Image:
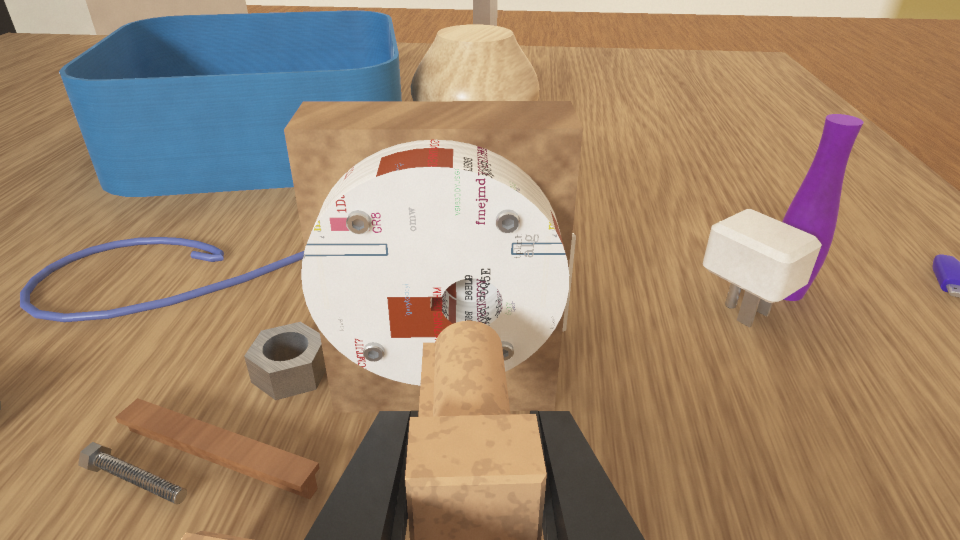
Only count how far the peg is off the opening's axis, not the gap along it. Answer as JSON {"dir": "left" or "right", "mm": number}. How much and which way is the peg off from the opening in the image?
{"dir": "left", "mm": 1}

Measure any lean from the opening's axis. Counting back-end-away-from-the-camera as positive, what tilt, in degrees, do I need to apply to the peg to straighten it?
4 degrees

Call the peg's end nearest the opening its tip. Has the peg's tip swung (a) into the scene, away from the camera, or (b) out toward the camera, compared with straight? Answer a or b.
a
